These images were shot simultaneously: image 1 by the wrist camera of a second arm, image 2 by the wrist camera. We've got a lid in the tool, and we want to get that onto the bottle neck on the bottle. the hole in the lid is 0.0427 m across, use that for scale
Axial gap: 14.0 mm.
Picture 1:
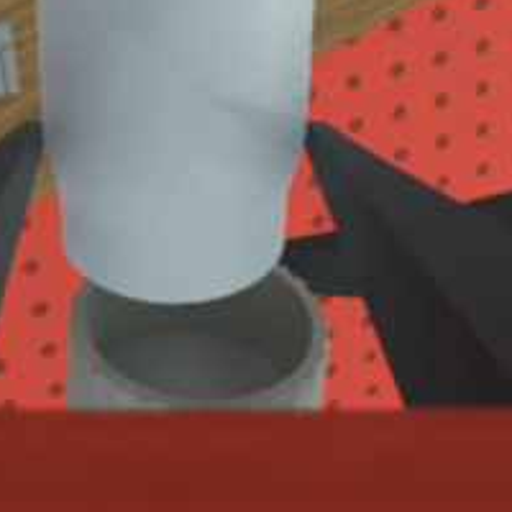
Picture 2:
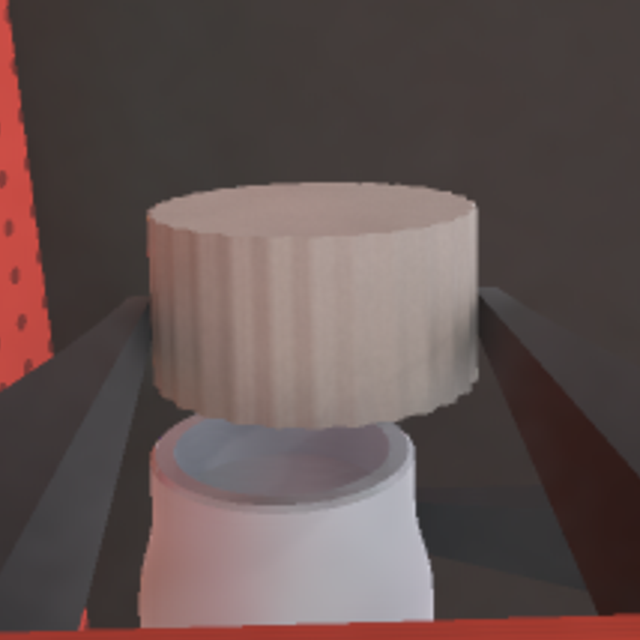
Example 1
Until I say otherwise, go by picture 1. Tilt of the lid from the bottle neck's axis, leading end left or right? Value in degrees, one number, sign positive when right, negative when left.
2
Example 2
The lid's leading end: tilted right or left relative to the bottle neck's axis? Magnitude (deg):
right, 2°
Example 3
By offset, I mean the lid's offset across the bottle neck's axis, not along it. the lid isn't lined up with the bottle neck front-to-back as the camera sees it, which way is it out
forward, toward the camera
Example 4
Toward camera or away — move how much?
5.1 mm away from the camera.
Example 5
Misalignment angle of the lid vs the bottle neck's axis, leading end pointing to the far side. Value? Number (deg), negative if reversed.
0
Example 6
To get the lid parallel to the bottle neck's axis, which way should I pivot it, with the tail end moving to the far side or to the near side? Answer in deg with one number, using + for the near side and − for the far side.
0
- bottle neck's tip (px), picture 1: (172, 234)
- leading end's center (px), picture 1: (198, 315)
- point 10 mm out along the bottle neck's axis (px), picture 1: (171, 279)
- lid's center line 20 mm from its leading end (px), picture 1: (192, 400)
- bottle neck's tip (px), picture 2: (282, 445)
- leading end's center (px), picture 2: (315, 370)
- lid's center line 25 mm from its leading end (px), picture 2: (311, 207)
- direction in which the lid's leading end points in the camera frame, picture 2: [0.03, 0.99, 0.11]
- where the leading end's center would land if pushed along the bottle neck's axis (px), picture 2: (317, 457)
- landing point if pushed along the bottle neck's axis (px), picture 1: (199, 251)
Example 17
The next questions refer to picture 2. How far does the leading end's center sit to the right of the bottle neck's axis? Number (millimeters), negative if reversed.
5.4
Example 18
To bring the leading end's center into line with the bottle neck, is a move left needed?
yes
